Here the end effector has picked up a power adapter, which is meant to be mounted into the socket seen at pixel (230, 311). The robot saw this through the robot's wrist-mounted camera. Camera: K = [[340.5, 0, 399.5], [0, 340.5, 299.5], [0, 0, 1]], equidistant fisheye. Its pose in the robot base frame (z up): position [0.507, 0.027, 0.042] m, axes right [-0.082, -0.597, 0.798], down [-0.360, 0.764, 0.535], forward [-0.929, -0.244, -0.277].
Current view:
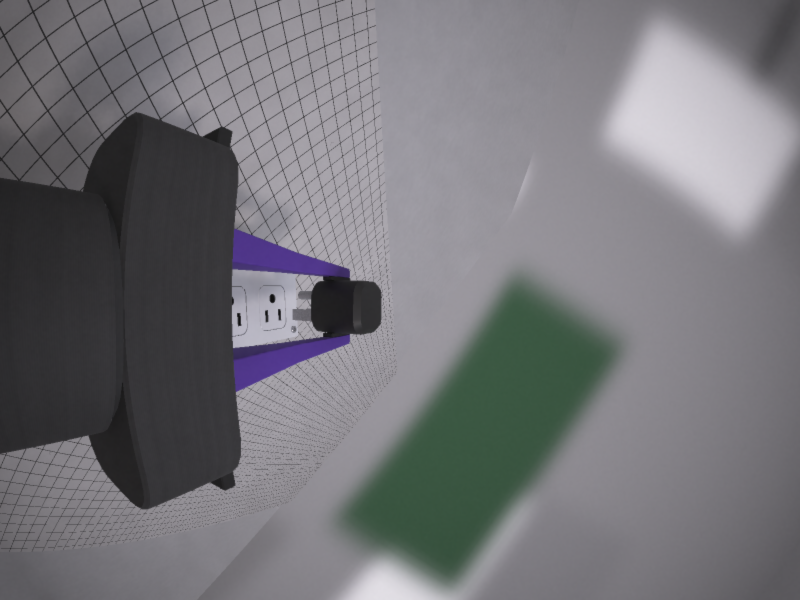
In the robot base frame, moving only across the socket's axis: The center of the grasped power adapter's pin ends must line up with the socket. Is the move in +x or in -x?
+x
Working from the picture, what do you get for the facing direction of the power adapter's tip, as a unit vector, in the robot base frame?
[-0.28, 0.44, -0.85]
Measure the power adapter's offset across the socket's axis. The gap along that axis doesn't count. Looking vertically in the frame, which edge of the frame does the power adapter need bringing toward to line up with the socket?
The bottom edge
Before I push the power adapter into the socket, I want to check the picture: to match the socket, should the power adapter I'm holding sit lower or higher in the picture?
lower
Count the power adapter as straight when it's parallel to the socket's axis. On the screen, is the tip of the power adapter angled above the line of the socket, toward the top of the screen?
Yes
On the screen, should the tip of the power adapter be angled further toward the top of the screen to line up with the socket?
No
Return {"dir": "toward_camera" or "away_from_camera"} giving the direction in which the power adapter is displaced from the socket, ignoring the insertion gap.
{"dir": "away_from_camera"}
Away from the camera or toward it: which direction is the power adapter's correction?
Toward the camera.
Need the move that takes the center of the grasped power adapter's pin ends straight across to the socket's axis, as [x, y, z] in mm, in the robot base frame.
[24.2, 14.4, 0.9]
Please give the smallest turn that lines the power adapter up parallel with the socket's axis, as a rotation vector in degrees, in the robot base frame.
[3, 0, -1]
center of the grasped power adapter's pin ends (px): (300, 305)
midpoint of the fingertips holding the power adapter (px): (346, 306)
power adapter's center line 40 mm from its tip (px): (359, 307)
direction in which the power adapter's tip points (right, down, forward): [-0.92, -0.02, 0.39]
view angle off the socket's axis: 41°
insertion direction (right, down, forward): [-0.93, 0.02, 0.35]
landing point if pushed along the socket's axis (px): (263, 305)
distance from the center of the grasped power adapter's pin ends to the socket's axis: 28.2 mm
